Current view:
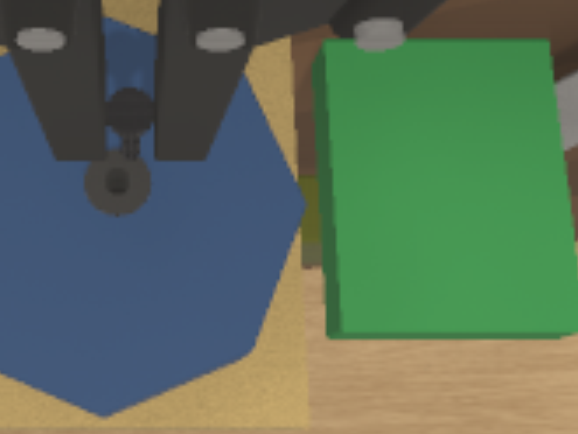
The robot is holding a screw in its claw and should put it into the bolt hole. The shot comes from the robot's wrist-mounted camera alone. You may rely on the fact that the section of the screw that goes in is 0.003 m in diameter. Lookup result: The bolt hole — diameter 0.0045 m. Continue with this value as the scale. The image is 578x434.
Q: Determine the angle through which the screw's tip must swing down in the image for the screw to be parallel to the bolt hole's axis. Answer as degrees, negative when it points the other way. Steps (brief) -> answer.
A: Tip at (130, 152)
20 mm back along its center line: (130, 116)
If it were straight, that would be at (131, 115)
The difference has a component of 0.7 px down in the image
At about 6.59 px/mm, that's 0.7 / 6.59 = 0.1 mm
Its tail end leans asin(0.1 / 20) = 0° that way
Final answer: 0

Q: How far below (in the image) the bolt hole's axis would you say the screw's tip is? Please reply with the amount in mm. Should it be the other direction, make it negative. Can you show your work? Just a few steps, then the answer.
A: Tip at (130, 152), bolt hole at (117, 181)
Gap along the axis ≈ 1.1 mm
Pushed straight in, it lands at (130, 154)
Its miss has a component of 27.1 px up in the image
Scale that way ≈ 5.94 px/mm
Offset = 27.1 / 5.94 = 4.6 mm
Final answer: -4.6

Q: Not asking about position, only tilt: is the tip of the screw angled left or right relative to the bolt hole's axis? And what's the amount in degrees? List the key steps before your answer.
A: Tip at (130, 152)
20 mm back along its center line: (130, 116)
If it were straight, that would be at (131, 115)
The difference has a component of 0.6 px left
At about 6.91 px/mm, that's 0.6 / 6.91 = 0.1 mm
Its tail end leans asin(0.1 / 20) = 0° that way
Final answer: 0°
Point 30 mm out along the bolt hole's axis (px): (116, 128)
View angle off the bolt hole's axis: 14°
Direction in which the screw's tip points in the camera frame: [0.00, 0.31, 0.95]
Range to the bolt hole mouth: 17.2 cm
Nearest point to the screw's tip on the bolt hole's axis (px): (117, 179)
